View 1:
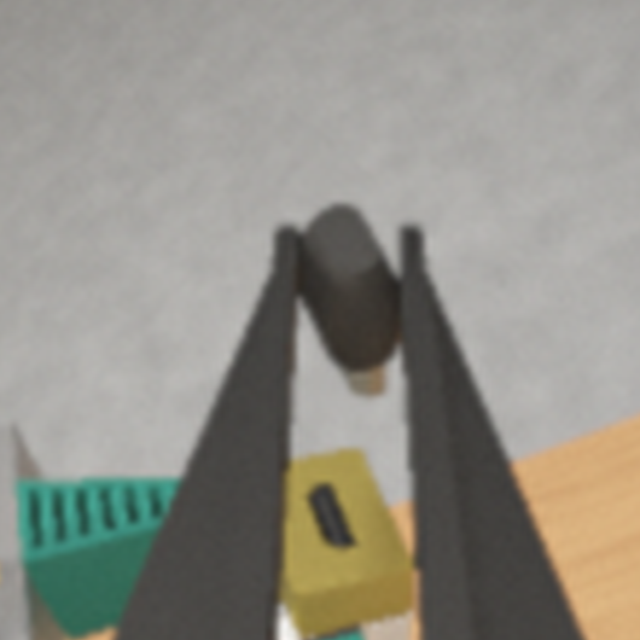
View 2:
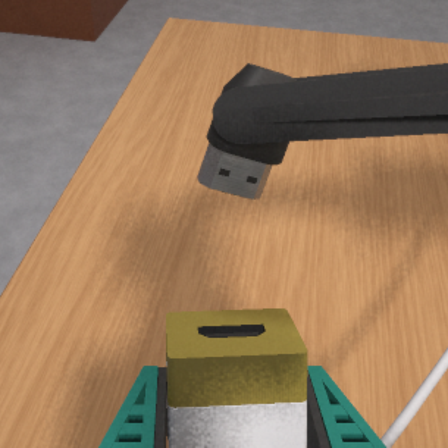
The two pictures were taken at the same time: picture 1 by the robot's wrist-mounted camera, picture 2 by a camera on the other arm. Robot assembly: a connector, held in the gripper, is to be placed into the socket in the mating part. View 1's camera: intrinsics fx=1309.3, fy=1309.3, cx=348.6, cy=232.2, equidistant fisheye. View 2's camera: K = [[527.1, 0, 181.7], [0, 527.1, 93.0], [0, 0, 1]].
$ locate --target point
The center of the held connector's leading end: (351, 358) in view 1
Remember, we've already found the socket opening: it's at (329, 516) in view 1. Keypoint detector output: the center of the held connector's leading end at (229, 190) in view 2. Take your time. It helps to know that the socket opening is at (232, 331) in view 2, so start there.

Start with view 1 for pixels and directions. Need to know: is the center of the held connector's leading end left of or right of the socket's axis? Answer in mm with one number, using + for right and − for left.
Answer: 3
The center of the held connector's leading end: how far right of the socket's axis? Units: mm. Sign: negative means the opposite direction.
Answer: 3
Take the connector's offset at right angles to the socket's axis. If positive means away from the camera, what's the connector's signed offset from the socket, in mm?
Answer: +1 mm
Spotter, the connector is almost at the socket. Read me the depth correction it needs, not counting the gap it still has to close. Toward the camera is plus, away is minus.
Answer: +1 mm
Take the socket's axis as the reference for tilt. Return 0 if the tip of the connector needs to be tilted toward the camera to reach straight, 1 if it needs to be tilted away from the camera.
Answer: 0
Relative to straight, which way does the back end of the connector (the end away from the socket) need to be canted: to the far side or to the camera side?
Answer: Far side
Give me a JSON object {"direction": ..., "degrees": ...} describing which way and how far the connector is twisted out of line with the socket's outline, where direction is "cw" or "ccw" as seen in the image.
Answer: {"direction": "ccw", "degrees": 6}
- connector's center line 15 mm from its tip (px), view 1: (349, 294)
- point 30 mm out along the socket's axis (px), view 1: (326, 357)
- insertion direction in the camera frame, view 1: [0.00, 0.84, 0.54]
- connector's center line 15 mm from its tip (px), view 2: (252, 125)
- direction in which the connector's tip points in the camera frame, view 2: [-0.31, 0.93, 0.17]
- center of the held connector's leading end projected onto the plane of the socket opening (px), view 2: (229, 322)
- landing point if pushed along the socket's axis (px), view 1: (352, 511)
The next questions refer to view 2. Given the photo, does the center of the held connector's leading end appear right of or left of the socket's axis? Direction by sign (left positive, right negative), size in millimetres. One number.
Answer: 0
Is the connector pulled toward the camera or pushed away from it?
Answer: pushed
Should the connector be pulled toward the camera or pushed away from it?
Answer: pulled
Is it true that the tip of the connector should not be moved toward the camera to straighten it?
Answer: No
